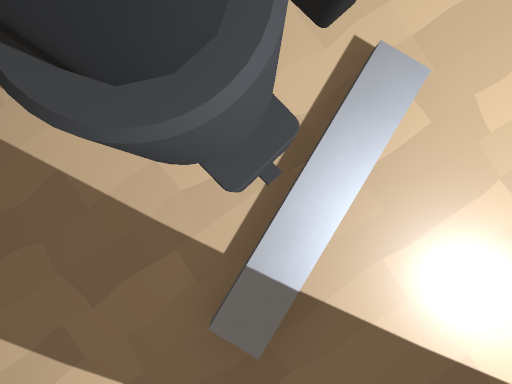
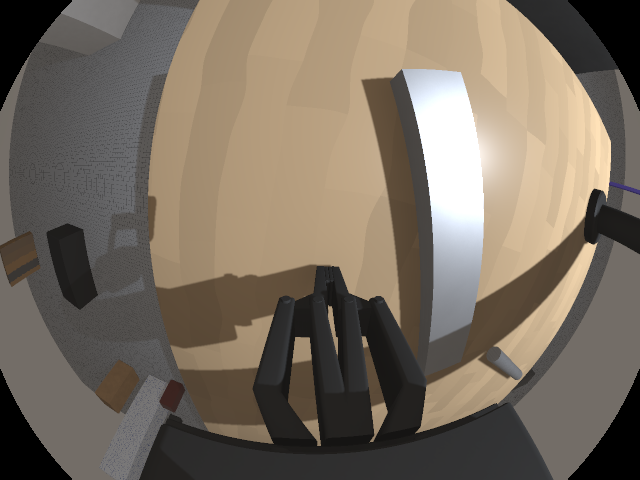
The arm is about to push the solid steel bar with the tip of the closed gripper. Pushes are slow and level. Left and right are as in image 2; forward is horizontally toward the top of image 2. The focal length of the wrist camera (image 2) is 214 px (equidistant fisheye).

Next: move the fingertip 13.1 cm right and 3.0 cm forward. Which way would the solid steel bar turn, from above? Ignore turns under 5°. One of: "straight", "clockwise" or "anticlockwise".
clockwise
